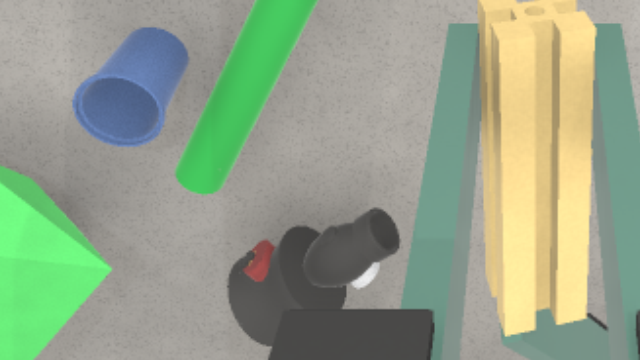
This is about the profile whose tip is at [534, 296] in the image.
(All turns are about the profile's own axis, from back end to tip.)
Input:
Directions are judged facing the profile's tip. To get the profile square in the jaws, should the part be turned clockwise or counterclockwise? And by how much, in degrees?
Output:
16 degrees counterclockwise
